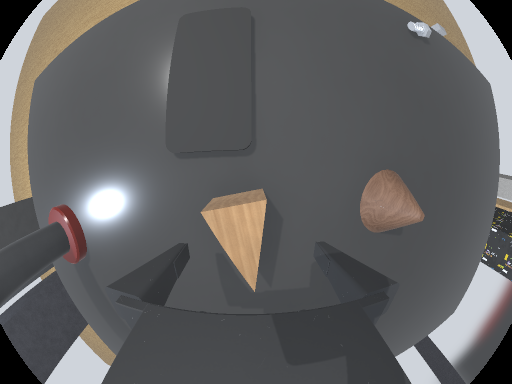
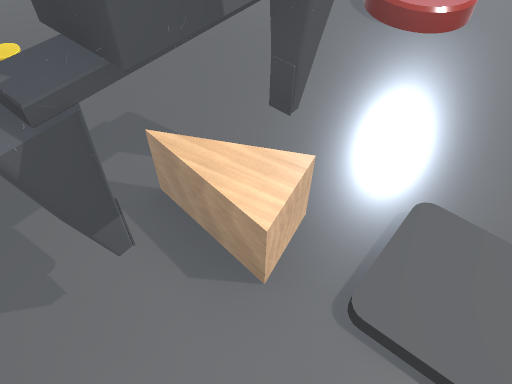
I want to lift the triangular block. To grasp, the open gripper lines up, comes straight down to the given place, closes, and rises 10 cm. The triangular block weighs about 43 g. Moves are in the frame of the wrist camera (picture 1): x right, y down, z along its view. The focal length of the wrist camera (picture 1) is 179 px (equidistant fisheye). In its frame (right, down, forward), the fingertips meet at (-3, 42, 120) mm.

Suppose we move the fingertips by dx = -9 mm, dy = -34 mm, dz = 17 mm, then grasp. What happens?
It's held firmly, and lifts cleanly.
